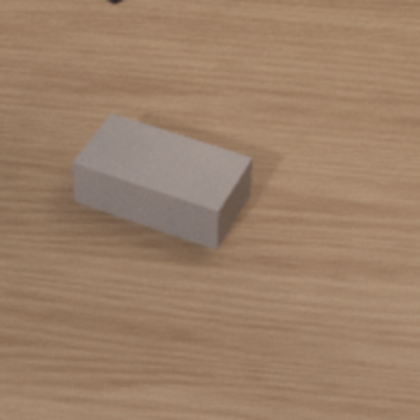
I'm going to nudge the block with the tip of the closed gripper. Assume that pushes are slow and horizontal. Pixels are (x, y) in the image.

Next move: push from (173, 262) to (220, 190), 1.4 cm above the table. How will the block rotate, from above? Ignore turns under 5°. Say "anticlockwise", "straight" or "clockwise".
anticlockwise
